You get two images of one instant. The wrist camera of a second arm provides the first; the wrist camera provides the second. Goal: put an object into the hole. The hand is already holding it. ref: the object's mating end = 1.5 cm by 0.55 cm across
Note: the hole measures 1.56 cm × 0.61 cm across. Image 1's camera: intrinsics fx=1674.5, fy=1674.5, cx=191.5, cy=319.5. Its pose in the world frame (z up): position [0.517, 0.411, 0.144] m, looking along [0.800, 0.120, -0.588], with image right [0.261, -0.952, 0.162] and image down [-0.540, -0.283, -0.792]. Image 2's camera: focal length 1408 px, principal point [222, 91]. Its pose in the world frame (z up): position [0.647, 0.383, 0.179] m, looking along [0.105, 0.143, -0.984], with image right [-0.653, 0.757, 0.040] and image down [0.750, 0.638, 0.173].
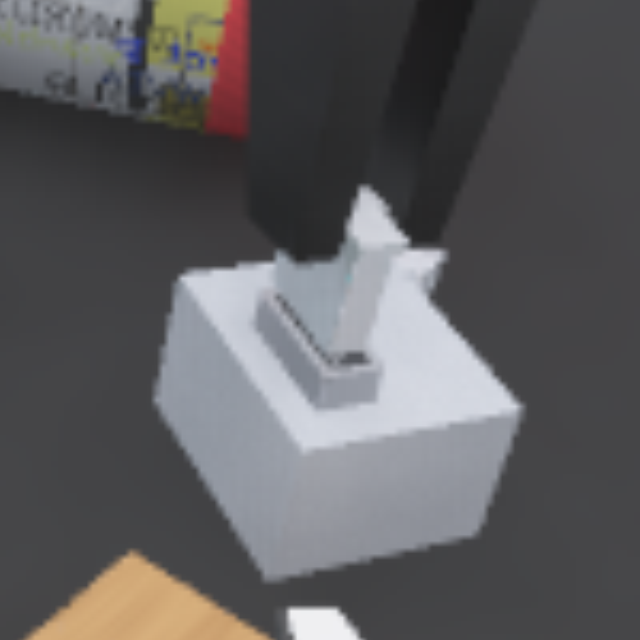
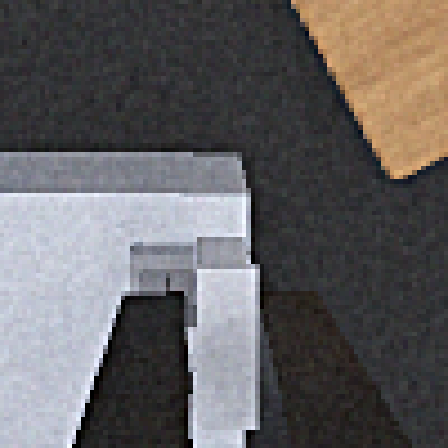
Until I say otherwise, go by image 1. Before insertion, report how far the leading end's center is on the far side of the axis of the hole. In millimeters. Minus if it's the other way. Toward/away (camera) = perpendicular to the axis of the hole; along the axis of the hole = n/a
-8.4

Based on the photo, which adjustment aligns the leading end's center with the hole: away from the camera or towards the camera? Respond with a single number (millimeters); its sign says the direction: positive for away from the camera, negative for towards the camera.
8.4

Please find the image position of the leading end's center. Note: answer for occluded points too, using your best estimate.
[316, 315]

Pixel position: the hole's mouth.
[321, 328]

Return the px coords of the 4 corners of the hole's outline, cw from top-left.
[272, 294], [314, 289], [372, 362], [329, 370]

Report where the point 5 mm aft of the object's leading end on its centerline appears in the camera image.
[326, 282]

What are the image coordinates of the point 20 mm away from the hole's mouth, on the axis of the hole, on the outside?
[356, 195]

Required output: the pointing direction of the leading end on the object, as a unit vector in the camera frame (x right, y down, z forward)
[-0.18, 0.77, 0.62]

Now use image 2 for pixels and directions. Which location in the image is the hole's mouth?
[167, 332]

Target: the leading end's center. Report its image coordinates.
[220, 302]

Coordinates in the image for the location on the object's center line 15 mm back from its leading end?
[227, 344]

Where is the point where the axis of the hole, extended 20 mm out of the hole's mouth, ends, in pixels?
[168, 398]

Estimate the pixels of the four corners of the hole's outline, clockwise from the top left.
[141, 267], [194, 267], [193, 395], [141, 395]

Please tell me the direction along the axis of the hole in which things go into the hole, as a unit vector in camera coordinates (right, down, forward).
[-0.04, -0.17, 0.98]

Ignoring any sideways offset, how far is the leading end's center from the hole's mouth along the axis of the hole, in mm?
7.6 mm

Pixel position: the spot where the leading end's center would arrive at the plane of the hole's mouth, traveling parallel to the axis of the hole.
[218, 281]

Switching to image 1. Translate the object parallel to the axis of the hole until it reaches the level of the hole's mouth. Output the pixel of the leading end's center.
[303, 364]
